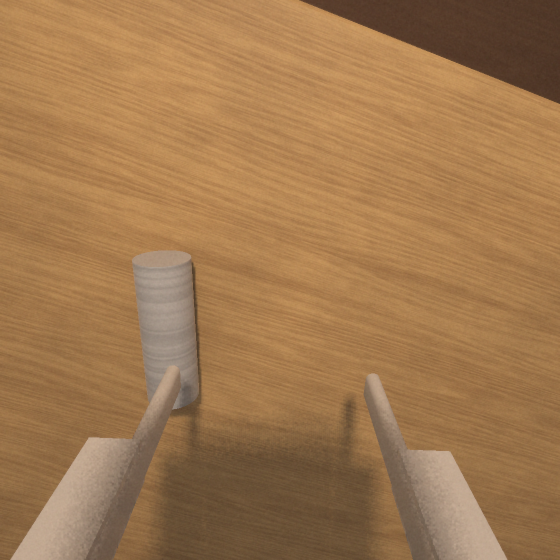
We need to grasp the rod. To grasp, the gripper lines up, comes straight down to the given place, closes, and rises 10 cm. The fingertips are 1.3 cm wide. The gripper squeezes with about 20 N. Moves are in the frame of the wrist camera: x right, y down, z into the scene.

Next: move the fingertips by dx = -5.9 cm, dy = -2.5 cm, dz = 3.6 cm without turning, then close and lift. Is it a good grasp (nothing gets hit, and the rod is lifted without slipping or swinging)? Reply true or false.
true
